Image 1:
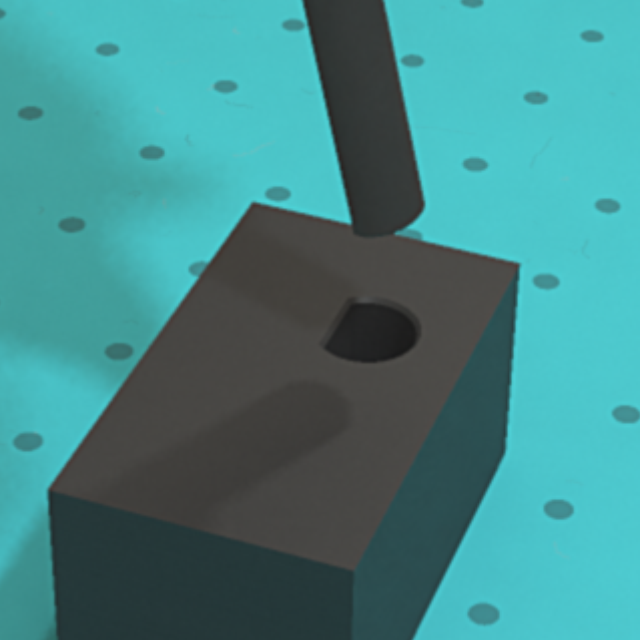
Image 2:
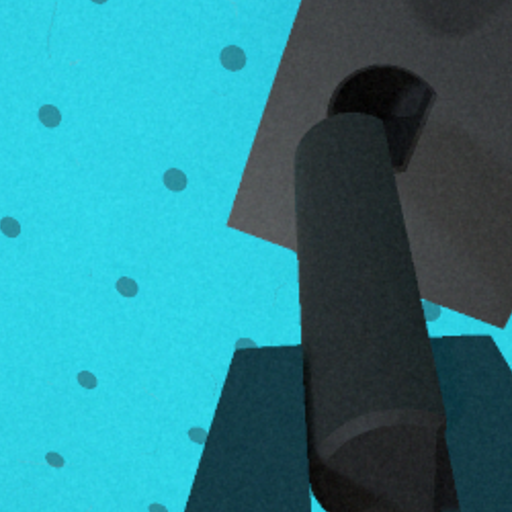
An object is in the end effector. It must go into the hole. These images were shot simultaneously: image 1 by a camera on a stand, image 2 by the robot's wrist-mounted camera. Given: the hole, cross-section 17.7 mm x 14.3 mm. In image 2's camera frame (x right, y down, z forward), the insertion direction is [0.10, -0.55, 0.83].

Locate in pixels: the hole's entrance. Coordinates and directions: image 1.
[366, 329]

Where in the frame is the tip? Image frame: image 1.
[381, 215]

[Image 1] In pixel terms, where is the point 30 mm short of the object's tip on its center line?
[347, 59]

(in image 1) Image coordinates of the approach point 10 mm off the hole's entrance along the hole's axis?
[368, 283]

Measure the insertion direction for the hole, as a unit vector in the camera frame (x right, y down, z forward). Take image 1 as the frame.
[-0.04, 0.80, 0.60]

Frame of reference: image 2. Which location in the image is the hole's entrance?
[385, 120]

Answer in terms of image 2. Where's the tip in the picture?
[349, 160]

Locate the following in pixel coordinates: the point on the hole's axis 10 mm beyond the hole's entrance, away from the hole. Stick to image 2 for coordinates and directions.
[377, 143]

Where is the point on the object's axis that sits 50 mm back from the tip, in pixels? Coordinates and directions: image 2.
[383, 395]

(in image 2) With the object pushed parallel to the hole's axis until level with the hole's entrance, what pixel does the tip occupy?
[375, 94]

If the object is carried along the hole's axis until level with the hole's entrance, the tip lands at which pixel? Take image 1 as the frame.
[376, 344]

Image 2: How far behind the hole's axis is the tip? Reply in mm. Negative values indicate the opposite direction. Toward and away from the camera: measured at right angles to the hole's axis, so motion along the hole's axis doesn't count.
-3.8

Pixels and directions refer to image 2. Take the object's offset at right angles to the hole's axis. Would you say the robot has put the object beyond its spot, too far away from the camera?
No

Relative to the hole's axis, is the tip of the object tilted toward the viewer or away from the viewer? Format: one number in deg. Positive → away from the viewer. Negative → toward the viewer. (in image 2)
0.0

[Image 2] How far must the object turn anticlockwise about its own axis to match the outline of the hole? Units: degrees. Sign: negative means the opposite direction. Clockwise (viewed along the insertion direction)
-19.8

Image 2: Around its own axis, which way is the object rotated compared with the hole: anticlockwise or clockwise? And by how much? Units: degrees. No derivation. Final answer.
anticlockwise, 19.8°

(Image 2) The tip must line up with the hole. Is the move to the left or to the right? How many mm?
right, 3.0 mm

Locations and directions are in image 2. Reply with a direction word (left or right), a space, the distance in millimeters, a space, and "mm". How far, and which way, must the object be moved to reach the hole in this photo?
right 3.0 mm

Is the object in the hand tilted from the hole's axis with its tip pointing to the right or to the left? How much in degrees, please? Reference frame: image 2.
left, 12.7°
